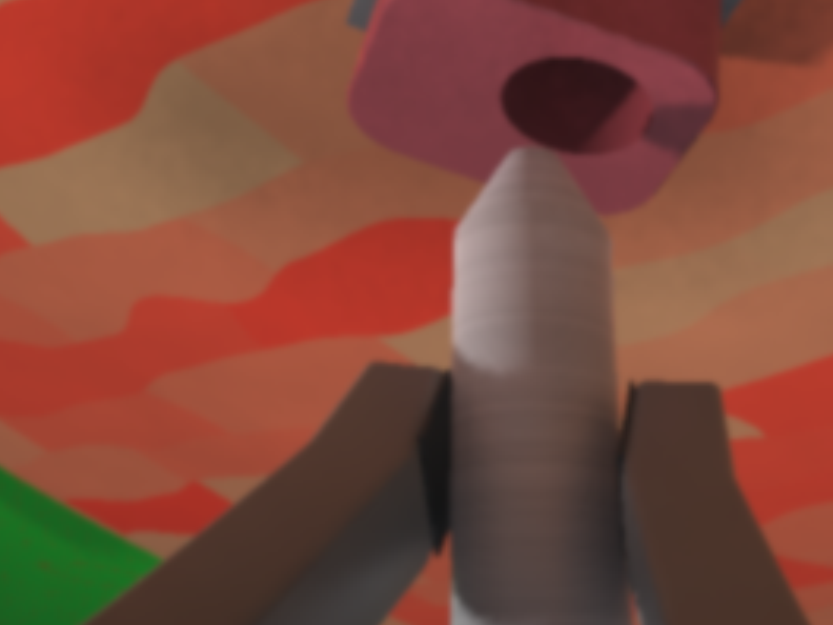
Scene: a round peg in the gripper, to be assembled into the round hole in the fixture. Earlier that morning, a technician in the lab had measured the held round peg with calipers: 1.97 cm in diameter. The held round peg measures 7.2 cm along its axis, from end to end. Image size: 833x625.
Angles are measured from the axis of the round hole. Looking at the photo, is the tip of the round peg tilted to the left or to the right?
To the left.
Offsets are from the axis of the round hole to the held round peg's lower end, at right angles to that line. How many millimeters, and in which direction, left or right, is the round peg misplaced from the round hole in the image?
4.7 mm, left
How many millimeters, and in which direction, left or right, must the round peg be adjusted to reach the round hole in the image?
4.7 mm, right
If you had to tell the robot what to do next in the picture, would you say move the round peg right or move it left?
I'd say move it right.
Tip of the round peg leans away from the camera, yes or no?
No
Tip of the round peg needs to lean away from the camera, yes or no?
Yes
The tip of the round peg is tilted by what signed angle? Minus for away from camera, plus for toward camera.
+9°
